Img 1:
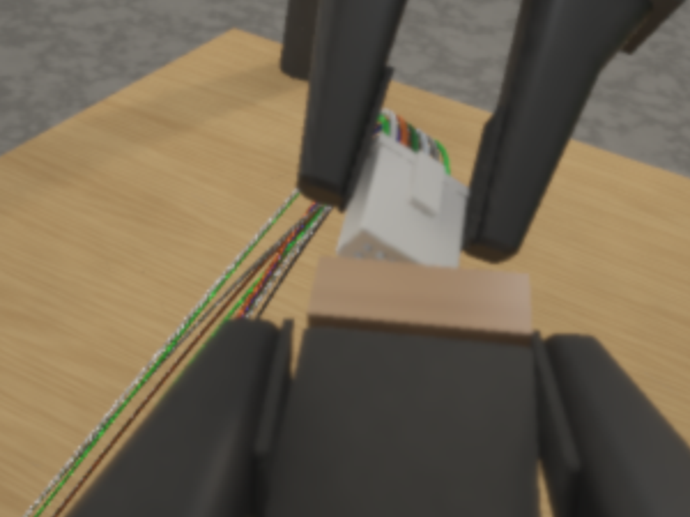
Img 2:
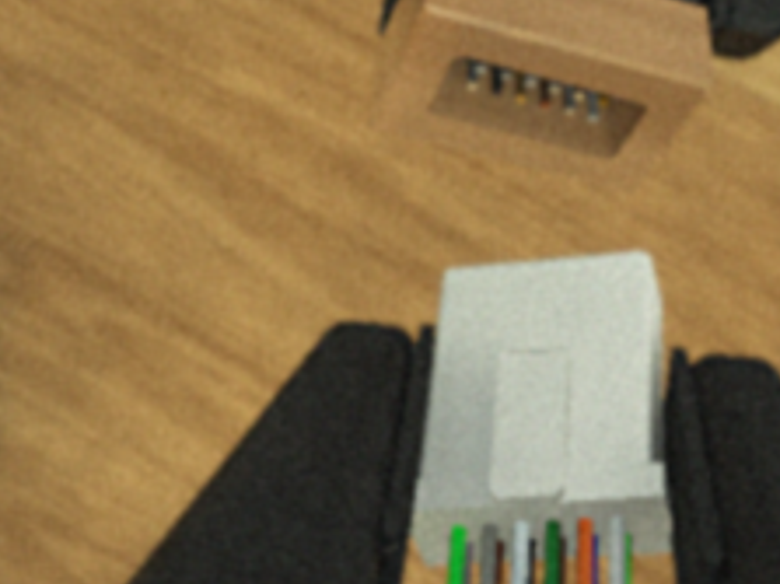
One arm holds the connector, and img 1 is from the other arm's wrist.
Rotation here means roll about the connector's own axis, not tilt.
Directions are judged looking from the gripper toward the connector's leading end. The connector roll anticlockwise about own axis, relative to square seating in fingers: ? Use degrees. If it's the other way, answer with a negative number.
17

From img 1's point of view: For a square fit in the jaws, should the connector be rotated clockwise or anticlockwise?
anticlockwise

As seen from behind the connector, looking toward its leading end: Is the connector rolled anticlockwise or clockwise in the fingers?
anticlockwise

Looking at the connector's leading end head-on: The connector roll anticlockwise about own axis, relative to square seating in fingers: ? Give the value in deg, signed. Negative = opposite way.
-17

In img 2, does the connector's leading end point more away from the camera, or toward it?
away
